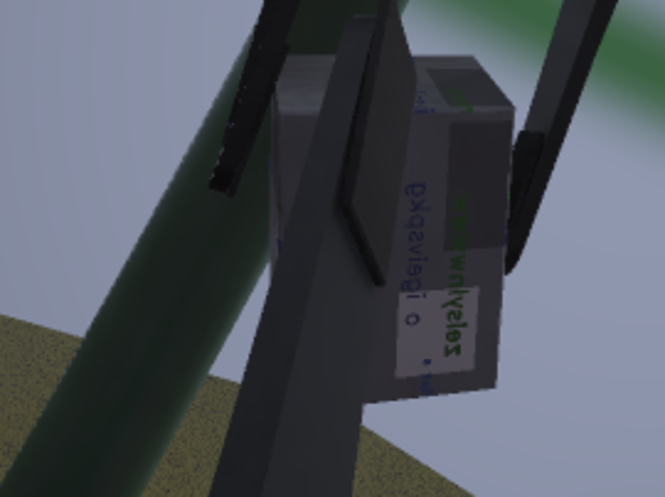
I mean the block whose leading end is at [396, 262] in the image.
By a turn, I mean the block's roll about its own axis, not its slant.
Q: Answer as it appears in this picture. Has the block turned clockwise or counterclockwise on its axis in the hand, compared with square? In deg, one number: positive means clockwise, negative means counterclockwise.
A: -19
